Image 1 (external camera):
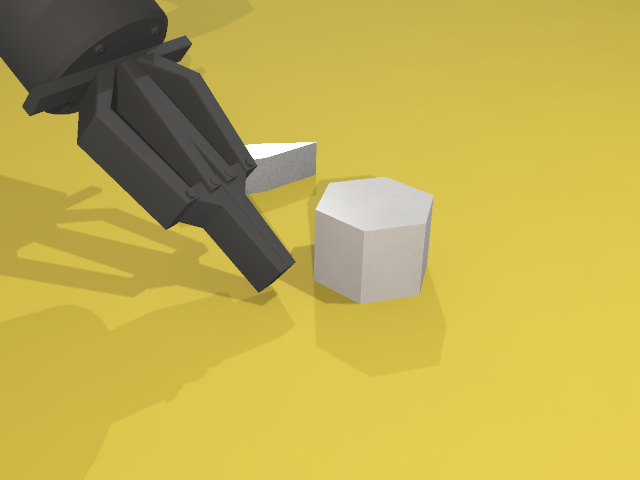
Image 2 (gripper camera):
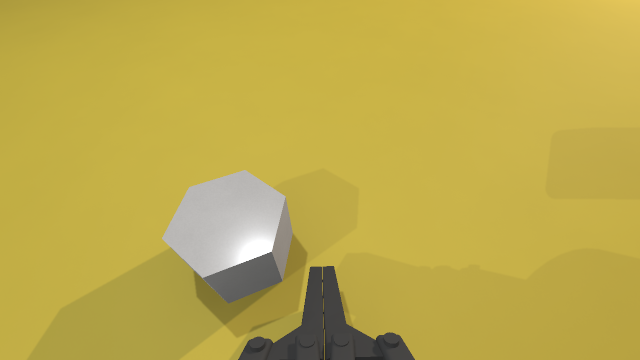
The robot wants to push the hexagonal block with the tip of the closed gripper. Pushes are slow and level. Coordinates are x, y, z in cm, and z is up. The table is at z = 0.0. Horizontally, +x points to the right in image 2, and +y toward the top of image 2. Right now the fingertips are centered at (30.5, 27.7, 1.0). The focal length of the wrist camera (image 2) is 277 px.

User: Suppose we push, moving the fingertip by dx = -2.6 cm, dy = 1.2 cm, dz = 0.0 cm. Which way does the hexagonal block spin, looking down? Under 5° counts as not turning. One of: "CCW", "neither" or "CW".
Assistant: neither

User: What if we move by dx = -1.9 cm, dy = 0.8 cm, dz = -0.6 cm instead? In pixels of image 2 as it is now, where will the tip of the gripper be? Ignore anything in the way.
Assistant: (285, 273)
